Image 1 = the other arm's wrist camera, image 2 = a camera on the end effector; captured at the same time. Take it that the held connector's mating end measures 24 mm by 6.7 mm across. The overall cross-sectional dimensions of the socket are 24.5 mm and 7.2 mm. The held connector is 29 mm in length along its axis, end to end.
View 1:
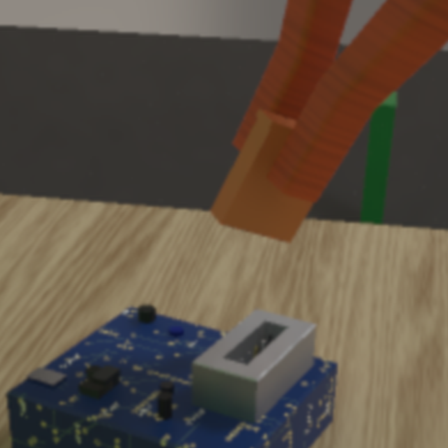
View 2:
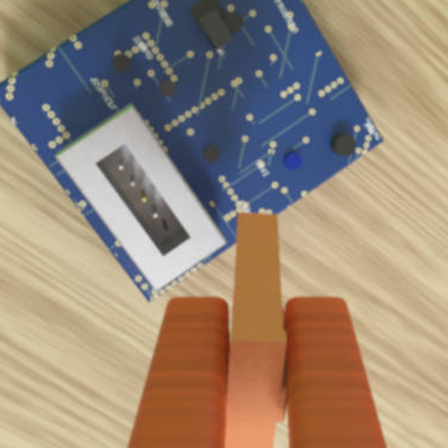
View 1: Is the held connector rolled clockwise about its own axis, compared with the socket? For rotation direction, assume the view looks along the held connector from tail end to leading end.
Yes
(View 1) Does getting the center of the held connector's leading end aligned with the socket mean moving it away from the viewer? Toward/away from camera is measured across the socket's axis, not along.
No
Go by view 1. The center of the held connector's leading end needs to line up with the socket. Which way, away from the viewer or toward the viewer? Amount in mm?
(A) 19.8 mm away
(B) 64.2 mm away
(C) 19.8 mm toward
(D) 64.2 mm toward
C
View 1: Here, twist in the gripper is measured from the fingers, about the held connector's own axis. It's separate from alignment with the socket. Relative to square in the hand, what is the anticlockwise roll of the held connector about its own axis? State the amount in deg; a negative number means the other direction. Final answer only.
-4
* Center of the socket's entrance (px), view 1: (256, 342)
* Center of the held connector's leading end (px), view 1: (250, 228)
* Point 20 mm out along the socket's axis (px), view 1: (259, 271)
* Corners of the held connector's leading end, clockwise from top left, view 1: (209, 212), (279, 231), (290, 243), (220, 225)
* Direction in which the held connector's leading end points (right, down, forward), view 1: [-0.44, 0.76, 0.47]
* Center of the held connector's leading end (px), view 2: (253, 266)
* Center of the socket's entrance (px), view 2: (144, 201)
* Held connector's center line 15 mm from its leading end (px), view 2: (253, 328)
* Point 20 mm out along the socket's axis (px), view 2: (147, 224)
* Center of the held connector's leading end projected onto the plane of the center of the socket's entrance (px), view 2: (231, 233)
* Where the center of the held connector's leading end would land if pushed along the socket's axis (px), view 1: (247, 308)
